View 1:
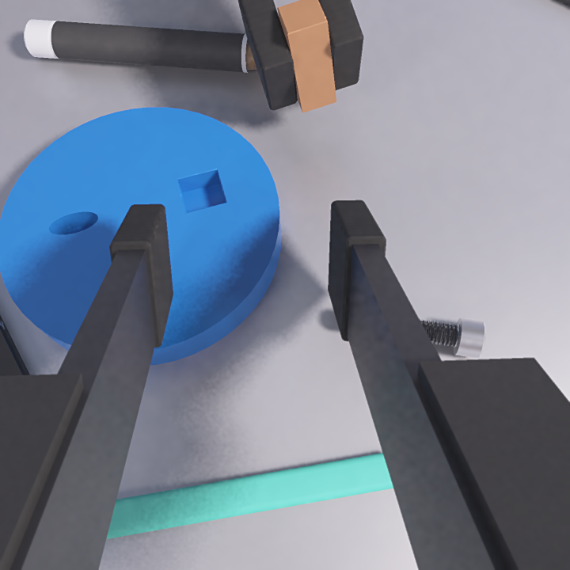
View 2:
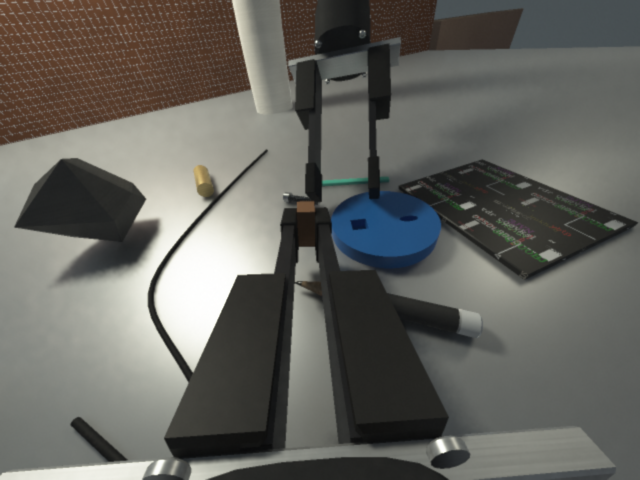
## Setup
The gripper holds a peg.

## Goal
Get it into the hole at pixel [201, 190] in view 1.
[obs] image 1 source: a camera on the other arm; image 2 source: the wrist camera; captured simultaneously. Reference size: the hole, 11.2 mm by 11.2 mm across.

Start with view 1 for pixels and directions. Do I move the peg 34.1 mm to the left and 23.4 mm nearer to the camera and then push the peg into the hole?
No. Swing the peg's upper end 7° to the right, pivoting on its tip. Then make that move, and guide it straight in.
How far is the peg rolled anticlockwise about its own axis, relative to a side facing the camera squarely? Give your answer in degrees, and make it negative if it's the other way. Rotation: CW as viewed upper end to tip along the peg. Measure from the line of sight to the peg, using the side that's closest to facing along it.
9
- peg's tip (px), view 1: (314, 95)
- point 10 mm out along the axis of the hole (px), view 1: (195, 168)
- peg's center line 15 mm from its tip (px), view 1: (308, 54)
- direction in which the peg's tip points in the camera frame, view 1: [0.16, 0.42, 0.89]
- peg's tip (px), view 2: (306, 241)
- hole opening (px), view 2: (359, 224)
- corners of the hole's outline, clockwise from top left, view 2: (350, 220), (365, 218), (369, 228), (353, 230)
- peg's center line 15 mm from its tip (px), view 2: (306, 223)
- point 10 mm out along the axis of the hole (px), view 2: (359, 212)
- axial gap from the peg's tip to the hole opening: 5.3 mm
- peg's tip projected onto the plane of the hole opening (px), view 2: (307, 247)
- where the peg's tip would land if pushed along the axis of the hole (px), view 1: (314, 108)
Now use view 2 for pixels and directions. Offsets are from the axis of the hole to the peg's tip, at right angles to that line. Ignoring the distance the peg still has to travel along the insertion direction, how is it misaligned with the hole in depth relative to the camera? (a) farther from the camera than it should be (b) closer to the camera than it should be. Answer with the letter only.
b
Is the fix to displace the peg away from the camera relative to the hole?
Yes
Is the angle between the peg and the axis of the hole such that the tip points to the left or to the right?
left
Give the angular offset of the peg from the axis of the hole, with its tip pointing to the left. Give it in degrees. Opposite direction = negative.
7
